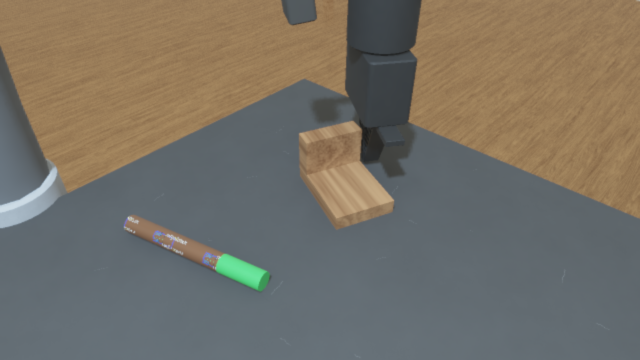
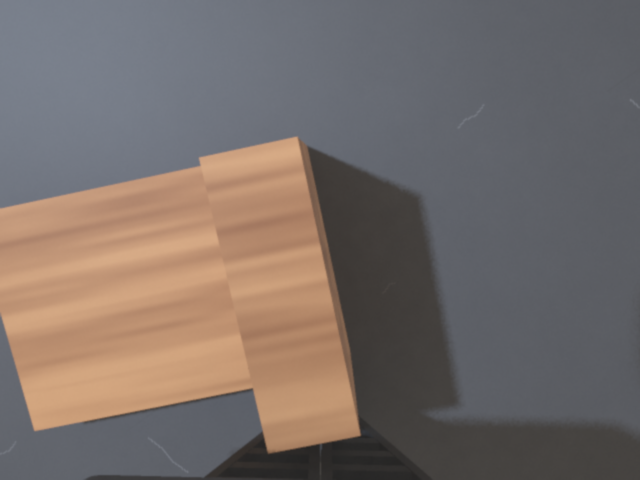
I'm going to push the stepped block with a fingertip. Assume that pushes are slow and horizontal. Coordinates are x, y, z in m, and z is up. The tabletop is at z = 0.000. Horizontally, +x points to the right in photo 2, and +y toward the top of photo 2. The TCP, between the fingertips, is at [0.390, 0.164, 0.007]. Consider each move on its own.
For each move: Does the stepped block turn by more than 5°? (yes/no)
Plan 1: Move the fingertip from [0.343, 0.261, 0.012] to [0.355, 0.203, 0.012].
yes
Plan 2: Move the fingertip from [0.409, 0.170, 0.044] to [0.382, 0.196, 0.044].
yes
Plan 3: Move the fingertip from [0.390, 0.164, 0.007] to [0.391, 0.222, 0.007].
yes
